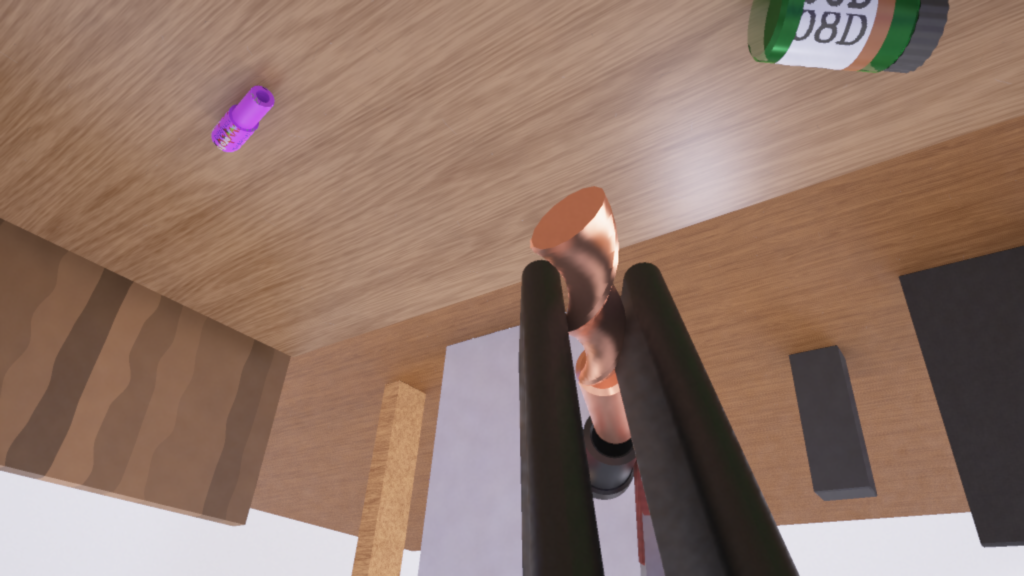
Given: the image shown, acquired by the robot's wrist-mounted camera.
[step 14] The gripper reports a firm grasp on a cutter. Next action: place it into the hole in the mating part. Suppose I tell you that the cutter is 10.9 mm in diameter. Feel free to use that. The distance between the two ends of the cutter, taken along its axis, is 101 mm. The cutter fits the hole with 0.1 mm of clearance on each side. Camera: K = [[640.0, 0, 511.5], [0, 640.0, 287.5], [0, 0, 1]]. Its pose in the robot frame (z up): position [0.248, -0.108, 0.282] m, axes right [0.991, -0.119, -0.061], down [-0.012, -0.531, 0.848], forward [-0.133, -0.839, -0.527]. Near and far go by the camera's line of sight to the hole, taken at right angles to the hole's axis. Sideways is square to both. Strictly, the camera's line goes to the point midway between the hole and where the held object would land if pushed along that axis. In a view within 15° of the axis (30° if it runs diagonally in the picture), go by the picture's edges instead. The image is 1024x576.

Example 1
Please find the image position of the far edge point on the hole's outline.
x=619, y=416
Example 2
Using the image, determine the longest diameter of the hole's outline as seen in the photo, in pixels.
43 px
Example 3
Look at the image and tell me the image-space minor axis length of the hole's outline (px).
40 px
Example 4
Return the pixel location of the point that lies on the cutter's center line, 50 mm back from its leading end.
x=601, y=359
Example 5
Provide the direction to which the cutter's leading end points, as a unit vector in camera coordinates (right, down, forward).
[0.20, 0.42, 0.88]
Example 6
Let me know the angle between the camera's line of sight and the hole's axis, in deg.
18 deg
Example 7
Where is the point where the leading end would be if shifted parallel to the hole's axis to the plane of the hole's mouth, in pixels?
x=612, y=431
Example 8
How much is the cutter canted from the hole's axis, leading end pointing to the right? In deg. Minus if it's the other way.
7
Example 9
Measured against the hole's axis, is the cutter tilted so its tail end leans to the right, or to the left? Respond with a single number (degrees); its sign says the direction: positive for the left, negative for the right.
7
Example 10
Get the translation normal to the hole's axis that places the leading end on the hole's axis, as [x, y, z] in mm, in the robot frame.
[0.1, 0.0, 1.0]
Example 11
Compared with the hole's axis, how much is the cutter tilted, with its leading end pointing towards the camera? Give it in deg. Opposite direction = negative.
-8
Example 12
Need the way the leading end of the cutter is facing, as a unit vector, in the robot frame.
[0.07, -0.99, -0.12]
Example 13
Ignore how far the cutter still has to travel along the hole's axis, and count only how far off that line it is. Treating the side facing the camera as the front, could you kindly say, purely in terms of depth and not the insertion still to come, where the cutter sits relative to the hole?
Behind it
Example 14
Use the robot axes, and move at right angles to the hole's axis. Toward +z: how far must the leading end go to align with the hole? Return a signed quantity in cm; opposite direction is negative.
0.10
